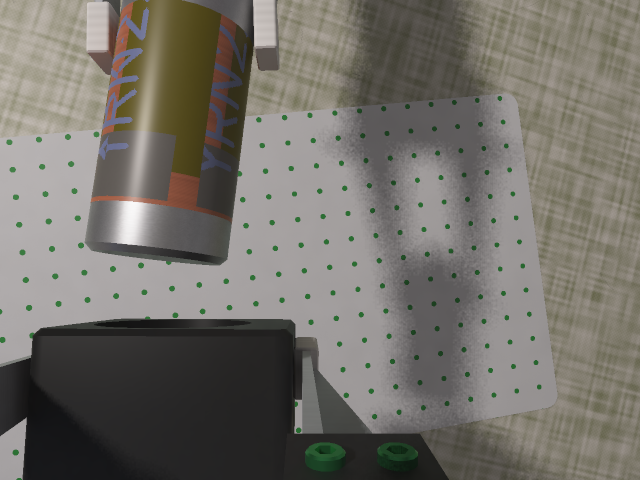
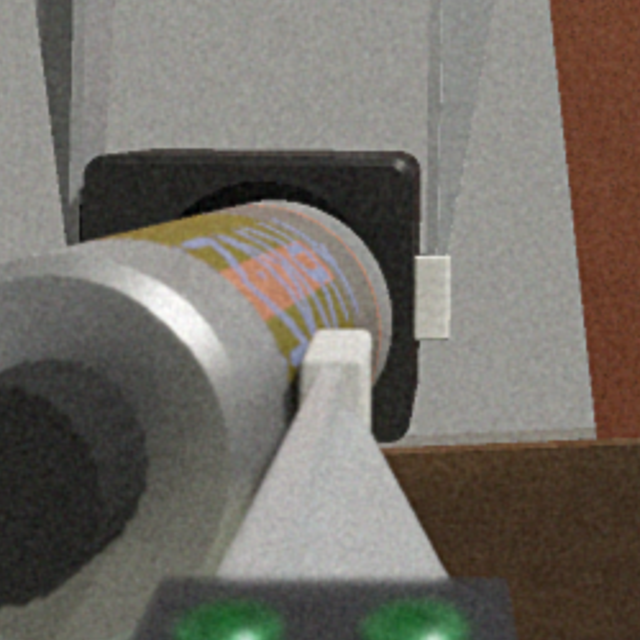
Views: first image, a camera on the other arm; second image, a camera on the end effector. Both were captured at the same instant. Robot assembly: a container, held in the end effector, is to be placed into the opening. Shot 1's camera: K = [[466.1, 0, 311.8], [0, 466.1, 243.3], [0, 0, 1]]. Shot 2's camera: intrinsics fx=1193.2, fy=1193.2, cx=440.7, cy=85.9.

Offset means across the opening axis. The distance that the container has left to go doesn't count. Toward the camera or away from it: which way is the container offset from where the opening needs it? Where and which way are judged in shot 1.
Away
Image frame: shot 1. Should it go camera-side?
Yes.
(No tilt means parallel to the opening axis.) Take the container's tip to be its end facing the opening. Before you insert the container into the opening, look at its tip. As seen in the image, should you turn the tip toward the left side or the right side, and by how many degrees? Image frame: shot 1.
The right side, 5 degrees
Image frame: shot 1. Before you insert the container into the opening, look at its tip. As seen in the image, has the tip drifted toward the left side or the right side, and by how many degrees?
The left side, 5 degrees
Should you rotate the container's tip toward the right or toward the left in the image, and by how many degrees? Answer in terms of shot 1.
Toward the right, 5°
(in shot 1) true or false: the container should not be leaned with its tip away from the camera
true
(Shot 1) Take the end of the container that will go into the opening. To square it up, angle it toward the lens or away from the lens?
Toward the lens
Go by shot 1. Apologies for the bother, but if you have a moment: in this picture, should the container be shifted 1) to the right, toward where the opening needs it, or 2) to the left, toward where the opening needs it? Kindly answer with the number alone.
1
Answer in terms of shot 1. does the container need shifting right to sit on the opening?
yes
